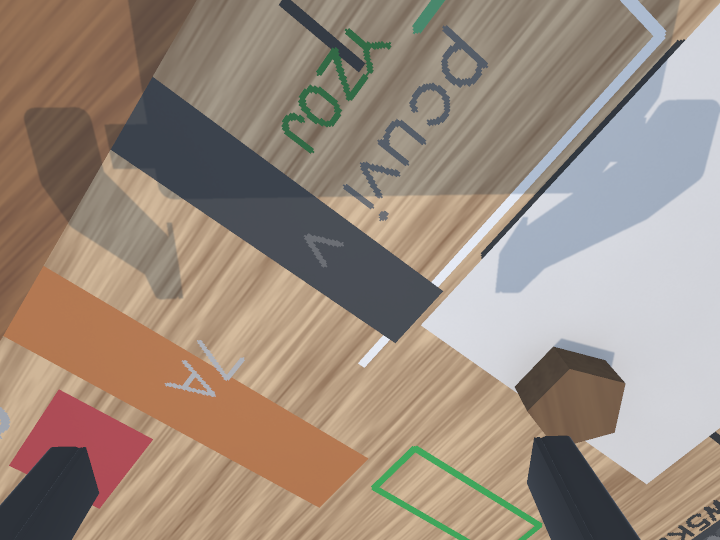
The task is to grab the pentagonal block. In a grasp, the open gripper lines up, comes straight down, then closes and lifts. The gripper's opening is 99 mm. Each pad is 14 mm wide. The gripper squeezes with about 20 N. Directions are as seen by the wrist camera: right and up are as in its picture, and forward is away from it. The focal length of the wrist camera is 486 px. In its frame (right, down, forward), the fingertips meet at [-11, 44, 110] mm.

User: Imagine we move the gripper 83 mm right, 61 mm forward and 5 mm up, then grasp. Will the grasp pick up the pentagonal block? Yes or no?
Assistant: Yes

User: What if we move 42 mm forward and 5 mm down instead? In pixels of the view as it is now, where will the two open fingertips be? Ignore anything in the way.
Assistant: [166, 431] and [483, 424]

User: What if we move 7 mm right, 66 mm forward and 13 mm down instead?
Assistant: [212, 429] and [484, 423]

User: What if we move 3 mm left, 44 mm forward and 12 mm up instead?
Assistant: [161, 374] and [472, 368]

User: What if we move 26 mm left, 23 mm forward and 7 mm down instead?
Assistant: [45, 459] and [406, 451]

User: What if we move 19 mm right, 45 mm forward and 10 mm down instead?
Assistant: [230, 441] and [539, 434]
